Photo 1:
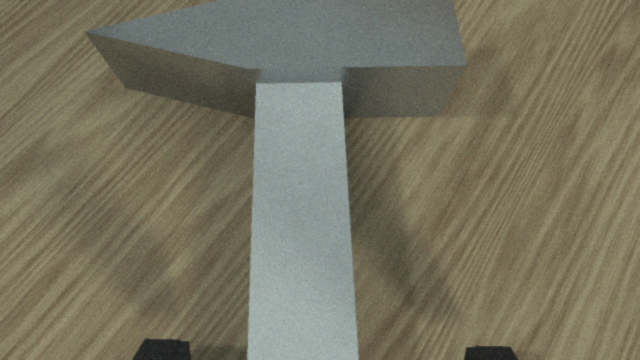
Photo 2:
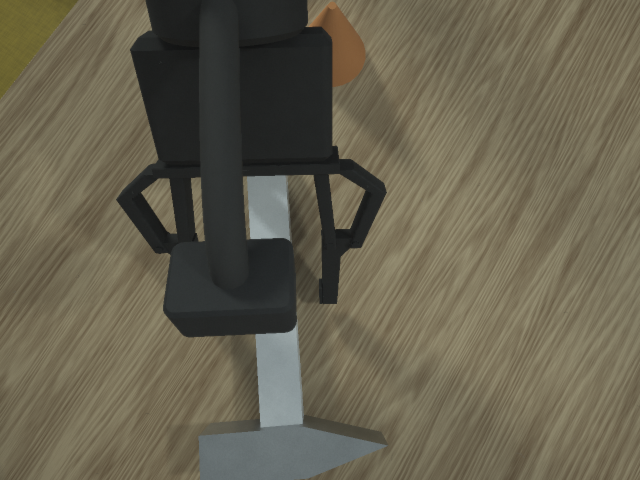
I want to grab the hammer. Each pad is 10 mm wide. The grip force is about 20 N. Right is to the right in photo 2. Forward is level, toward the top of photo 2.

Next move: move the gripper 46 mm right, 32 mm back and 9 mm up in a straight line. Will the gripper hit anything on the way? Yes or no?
Yes
